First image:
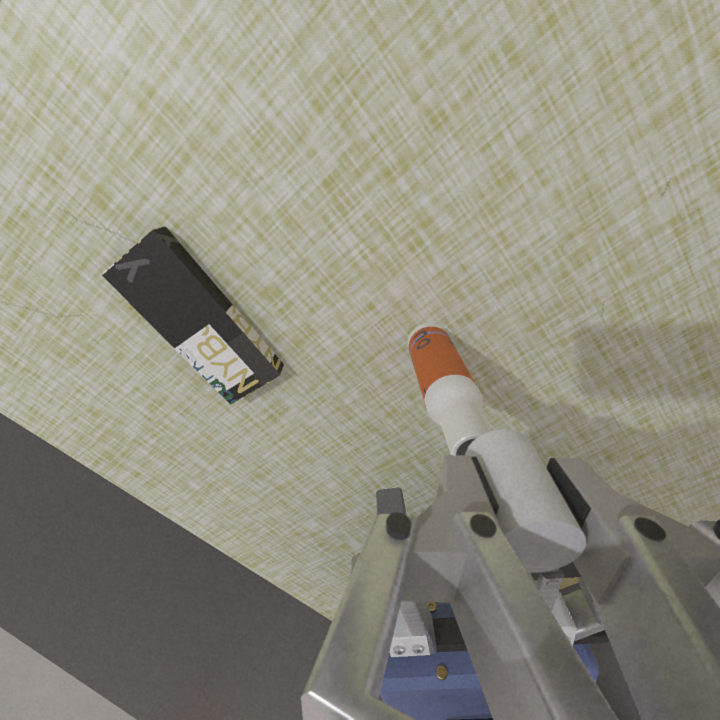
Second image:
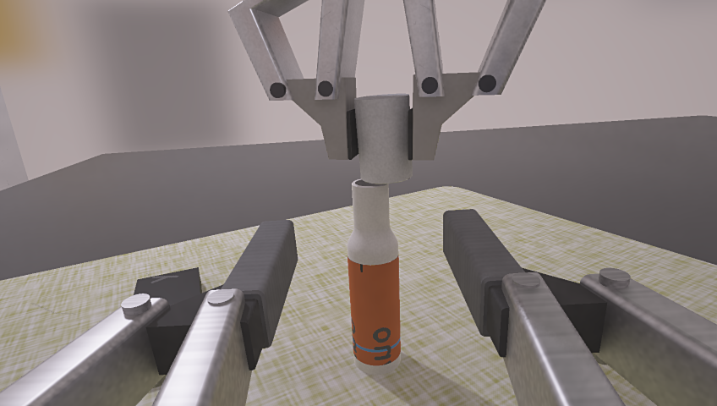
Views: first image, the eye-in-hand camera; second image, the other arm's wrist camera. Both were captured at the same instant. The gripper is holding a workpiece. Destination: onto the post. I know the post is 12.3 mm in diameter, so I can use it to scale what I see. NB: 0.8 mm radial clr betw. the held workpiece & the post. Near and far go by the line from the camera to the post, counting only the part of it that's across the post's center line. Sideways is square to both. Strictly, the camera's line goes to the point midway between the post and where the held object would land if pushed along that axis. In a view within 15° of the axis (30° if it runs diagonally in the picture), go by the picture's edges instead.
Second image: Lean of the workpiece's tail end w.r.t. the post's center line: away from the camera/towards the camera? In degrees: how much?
2° towards
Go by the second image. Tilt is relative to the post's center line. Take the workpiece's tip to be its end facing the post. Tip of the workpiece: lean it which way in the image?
Left
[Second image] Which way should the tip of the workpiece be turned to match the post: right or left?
Left
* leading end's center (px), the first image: [498, 453]
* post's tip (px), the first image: [474, 452]
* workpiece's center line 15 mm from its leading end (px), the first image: [519, 502]
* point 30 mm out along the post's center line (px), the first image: [521, 562]
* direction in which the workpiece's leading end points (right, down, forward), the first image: [0.05, -0.50, 0.87]
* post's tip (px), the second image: [370, 182]
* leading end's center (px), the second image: [386, 176]
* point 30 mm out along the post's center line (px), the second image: [366, 88]
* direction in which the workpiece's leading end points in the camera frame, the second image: [0.08, 0.94, 0.32]
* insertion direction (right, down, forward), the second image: [0.05, 0.95, 0.30]
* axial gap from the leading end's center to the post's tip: 1.6 mm
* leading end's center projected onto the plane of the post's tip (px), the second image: [386, 181]
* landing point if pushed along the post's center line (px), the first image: [496, 449]
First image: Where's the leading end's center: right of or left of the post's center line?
right
